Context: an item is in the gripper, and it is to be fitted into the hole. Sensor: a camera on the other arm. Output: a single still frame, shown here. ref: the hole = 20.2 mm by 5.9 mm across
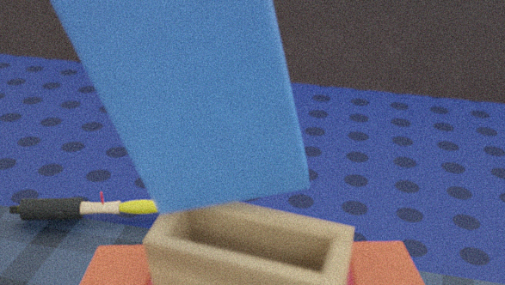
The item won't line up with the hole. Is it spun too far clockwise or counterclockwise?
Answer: It's spun 19° too far counterclockwise.
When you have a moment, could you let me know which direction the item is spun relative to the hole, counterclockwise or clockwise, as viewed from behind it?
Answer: Counterclockwise
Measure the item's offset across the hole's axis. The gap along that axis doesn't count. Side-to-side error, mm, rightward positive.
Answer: -1.7 mm
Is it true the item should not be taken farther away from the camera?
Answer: Yes
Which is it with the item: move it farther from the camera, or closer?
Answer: Move it closer to the camera, 6.4 mm.
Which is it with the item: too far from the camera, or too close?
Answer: Too far from the camera, 6.4 mm.
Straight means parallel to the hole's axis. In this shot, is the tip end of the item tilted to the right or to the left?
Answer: It's tilted to the right.
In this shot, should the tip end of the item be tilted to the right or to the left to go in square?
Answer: It should be tilted to the left.
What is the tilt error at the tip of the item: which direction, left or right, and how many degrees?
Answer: Right, 12°
